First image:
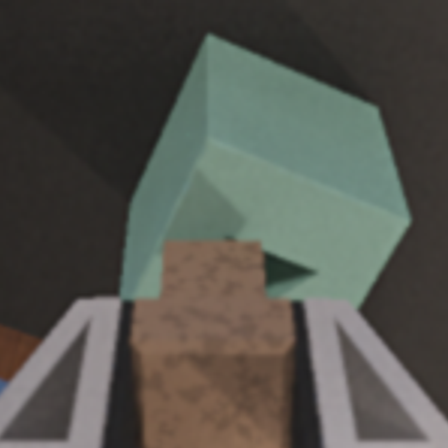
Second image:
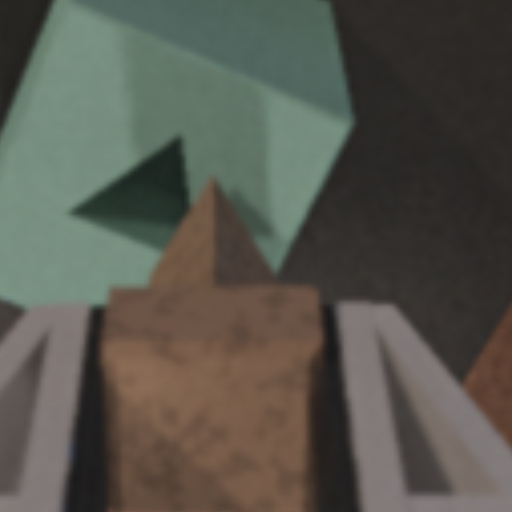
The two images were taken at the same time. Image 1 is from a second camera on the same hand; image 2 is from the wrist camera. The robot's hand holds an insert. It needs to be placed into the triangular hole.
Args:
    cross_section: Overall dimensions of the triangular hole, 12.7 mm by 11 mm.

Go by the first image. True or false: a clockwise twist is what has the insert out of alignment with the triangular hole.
False
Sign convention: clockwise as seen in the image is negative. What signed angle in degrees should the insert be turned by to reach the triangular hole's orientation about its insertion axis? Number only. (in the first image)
-24
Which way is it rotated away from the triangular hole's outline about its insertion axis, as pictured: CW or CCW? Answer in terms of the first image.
CCW
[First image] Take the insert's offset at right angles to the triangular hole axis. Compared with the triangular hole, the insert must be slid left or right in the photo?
Right
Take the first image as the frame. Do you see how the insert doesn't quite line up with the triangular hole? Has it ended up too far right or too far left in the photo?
It's ended up too far left.
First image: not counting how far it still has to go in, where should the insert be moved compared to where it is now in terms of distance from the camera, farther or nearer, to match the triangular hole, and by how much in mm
farther, 3 mm
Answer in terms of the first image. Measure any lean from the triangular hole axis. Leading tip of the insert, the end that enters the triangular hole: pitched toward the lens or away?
Away
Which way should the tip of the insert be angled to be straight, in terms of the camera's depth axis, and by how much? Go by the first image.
Toward the camera, 2°
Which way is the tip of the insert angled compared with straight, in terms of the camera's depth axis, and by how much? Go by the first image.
Away from the camera, 2°
